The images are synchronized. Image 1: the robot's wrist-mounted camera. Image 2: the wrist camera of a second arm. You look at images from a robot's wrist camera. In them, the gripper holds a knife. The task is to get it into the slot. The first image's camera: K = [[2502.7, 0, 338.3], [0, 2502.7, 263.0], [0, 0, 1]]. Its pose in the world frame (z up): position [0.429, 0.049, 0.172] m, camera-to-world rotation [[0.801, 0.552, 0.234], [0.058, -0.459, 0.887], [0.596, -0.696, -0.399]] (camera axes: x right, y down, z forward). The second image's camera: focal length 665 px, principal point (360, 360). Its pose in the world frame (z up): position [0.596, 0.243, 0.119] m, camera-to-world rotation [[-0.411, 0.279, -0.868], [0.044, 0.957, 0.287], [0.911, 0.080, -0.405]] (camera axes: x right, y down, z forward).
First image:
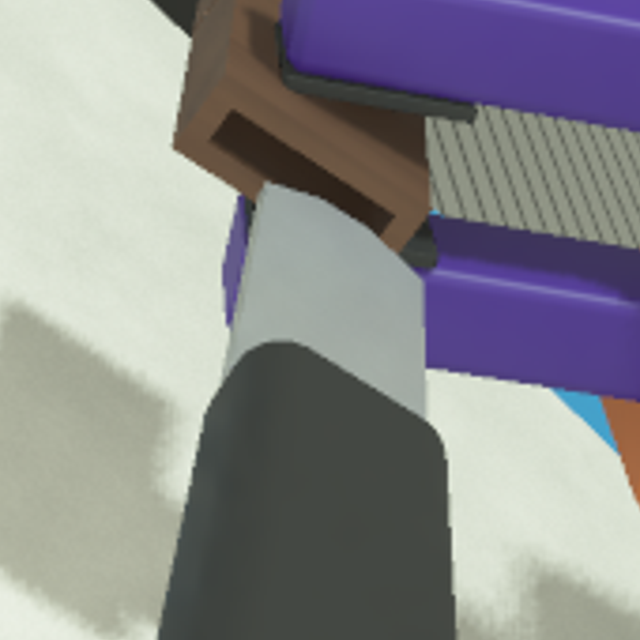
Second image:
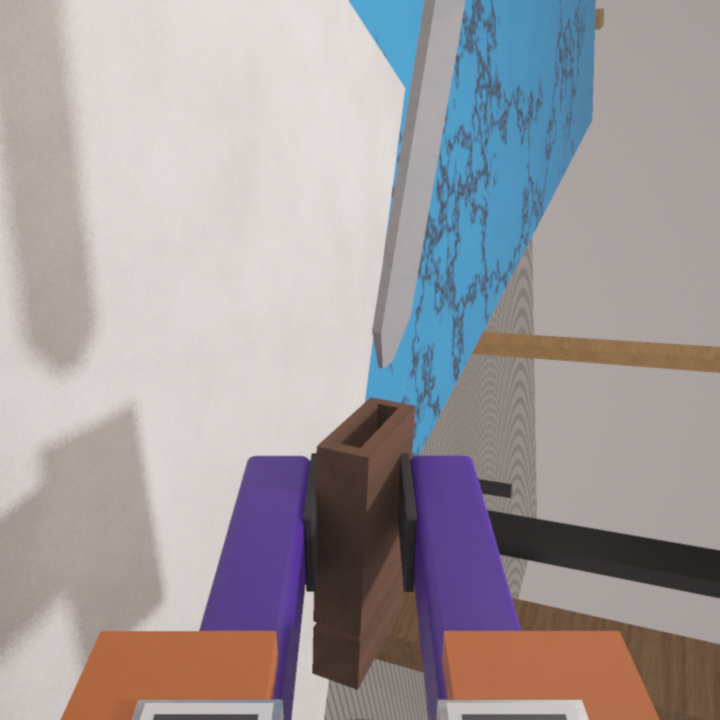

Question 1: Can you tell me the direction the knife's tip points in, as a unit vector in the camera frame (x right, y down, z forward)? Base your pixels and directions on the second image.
[-0.15, 0.95, 0.28]
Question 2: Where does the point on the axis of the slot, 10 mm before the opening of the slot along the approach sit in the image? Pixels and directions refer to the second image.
(372, 377)
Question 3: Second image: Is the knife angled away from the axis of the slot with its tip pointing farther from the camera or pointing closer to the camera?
closer
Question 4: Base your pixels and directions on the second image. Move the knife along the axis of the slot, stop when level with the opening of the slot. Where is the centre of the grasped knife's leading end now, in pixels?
(381, 433)
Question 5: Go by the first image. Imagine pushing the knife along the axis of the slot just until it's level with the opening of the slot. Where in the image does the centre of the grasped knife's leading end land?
(342, 167)
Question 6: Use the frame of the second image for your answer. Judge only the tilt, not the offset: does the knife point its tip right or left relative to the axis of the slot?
left
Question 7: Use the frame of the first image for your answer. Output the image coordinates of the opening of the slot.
(302, 179)
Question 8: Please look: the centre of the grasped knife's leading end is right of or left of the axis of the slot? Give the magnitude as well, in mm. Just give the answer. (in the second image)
2.4 mm right
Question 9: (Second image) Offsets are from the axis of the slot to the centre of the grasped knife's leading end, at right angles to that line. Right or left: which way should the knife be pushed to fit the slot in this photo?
It should be pushed to the left.
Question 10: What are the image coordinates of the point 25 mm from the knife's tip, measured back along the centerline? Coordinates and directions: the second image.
(407, 230)
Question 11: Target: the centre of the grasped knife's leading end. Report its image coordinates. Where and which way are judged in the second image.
(385, 364)
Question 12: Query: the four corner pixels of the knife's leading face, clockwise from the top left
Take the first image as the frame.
(320, 198), (368, 228), (363, 235), (316, 205)
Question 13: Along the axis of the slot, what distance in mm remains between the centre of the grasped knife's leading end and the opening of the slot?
14.0 mm
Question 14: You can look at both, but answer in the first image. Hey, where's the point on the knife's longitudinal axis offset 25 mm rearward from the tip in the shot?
(336, 288)
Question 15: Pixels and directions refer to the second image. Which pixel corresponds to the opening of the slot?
(369, 424)
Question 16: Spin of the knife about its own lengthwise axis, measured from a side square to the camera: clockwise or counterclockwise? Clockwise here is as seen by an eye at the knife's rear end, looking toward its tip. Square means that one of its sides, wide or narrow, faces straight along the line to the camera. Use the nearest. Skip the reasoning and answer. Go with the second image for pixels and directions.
clockwise
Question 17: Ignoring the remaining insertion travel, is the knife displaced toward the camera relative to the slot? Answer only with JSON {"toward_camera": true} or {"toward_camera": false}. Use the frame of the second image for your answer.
{"toward_camera": true}
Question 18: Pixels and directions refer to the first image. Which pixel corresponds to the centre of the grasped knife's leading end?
(342, 216)
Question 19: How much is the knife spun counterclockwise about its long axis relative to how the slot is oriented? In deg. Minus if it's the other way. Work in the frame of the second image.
2
